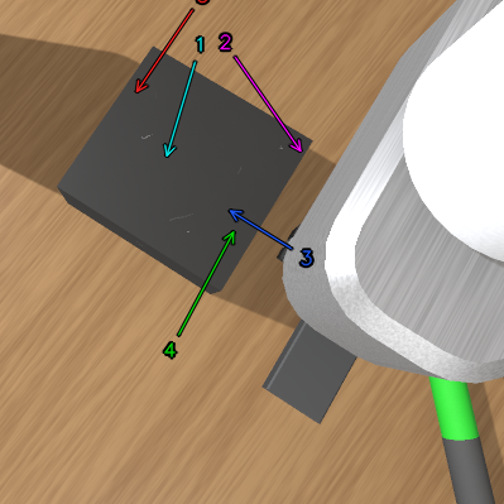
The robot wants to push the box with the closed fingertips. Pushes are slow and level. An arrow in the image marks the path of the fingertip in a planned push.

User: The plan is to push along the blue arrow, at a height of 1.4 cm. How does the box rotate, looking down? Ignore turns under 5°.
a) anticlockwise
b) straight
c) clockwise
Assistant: b
